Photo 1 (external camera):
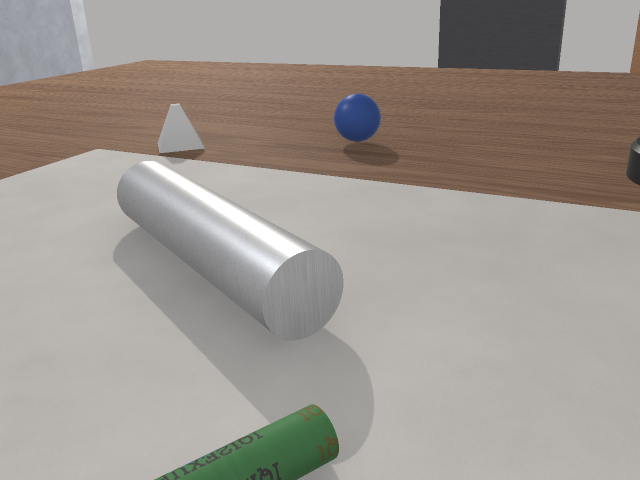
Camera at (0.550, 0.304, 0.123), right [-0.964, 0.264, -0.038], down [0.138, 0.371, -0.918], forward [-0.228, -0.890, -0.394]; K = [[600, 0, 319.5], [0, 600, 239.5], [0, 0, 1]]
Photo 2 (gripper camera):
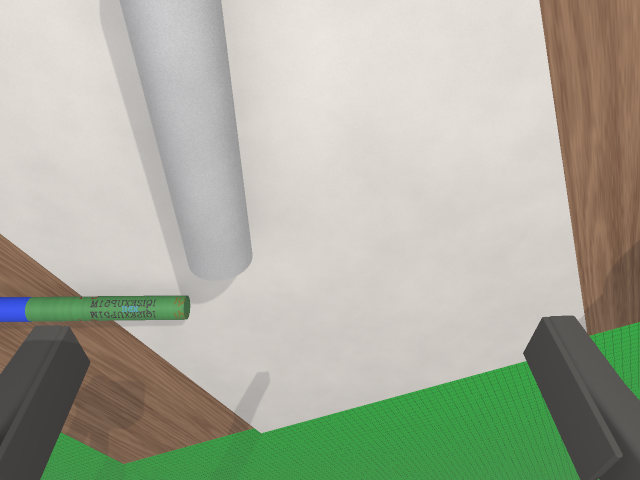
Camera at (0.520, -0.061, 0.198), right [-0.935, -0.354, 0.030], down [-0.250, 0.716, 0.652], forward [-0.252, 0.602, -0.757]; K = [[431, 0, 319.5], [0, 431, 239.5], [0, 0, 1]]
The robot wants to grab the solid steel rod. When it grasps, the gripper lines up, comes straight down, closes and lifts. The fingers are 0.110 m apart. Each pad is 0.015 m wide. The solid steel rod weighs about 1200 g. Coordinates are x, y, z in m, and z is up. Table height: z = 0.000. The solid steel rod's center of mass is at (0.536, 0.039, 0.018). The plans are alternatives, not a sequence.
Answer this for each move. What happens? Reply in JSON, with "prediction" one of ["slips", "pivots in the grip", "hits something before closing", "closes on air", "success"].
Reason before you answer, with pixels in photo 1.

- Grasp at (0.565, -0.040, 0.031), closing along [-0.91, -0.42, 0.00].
Open fingertips: (40, 191) and (225, 150)
Their height above the table: 0.031 m
Way in: clear.
The fingers overlap it by 0.005 m from their tips.
They meet a corner or a slope.
That's too steep for friction to hold.
Answer: {"prediction": "slips"}

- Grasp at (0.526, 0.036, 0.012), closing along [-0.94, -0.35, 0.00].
Open fingertips: (116, 271) and (323, 212)
Their height above the table: 0.012 m
Way in: clear.
The fingers overlap it by 0.023 m from their tips.
Width at the pads: 0.035 m
Once gripped, the pads press on it head-on.
Weight: about 1200 g
Center of mass: (209, 232), 0.001 m horizontally from the middle of where it's gripped
The pads can hold that.
Answer: {"prediction": "success"}
